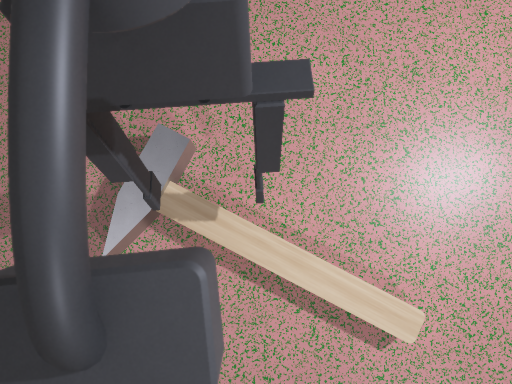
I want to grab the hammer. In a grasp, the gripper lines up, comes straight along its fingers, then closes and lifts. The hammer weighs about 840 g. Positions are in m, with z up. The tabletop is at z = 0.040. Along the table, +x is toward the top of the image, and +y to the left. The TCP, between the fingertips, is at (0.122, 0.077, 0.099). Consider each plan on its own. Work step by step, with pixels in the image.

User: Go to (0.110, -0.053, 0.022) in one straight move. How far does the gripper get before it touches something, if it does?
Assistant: Path of the gripper's tip: (208, 193) to (353, 217)
Height above the table: 0.059 m to -0.018 m
After 0.073 m, a finger hits the hammer at (239, 216).
Answer: About 0.073 m

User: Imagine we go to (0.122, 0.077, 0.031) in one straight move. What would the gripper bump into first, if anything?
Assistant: Path of the gripper's tip: (208, 193) to (218, 203)
Height above the table: 0.059 m to -0.009 m
After 0.031 m, a finger hits the hammer at (162, 187).
Answer: The hammer
